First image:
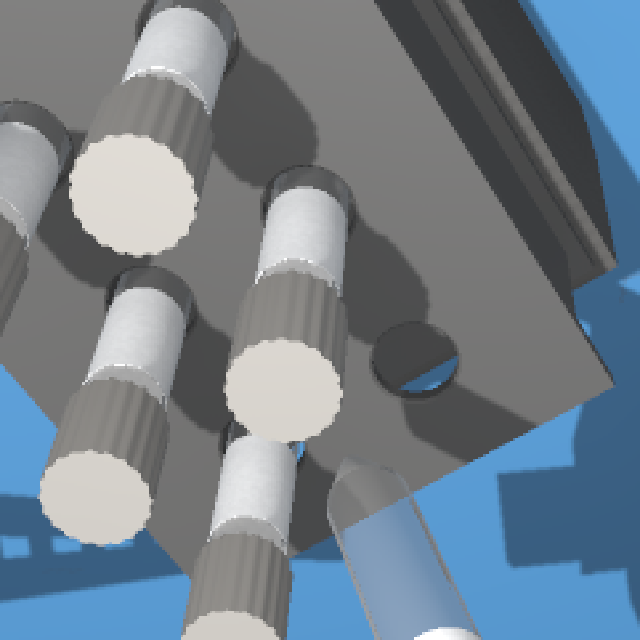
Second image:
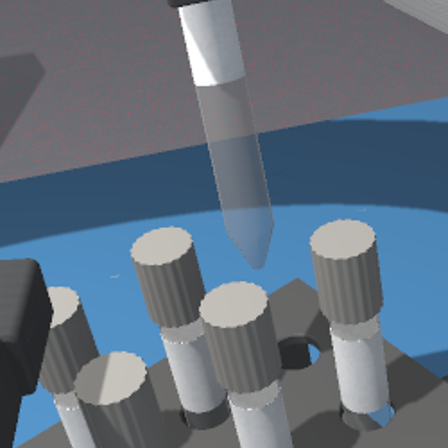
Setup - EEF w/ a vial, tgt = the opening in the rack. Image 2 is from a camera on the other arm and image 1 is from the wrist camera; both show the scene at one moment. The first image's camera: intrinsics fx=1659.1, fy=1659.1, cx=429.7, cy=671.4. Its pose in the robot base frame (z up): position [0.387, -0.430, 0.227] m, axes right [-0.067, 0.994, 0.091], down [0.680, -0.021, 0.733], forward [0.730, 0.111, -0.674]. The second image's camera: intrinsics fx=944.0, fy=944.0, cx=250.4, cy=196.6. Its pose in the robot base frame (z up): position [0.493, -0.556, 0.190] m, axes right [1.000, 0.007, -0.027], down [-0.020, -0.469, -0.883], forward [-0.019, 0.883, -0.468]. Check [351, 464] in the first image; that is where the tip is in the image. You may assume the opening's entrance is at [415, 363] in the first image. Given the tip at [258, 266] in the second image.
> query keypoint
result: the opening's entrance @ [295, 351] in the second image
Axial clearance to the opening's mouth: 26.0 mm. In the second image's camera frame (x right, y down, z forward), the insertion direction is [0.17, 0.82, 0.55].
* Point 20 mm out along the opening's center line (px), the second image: [279, 269]
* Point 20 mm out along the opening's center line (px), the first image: [413, 459]
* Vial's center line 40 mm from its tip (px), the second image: [211, 36]
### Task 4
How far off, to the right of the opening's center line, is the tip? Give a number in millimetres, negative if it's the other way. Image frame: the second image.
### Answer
-3.5
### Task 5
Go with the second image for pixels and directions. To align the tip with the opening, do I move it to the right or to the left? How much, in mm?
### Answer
Right, 3.5 mm
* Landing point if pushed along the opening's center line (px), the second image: [281, 376]
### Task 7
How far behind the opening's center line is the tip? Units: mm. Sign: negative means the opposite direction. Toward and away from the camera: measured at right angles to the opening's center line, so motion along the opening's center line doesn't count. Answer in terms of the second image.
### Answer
-5.8
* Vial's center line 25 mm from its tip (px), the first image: [415, 611]
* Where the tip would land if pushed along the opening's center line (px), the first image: [360, 337]
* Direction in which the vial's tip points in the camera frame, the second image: [0.19, 0.93, 0.31]
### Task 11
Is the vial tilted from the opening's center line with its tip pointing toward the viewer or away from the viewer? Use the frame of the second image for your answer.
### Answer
Toward
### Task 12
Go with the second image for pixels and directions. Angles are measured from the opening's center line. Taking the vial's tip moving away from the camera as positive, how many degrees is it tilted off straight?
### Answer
-15°
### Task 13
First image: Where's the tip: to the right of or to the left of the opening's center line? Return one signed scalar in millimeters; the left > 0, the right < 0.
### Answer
+6.1
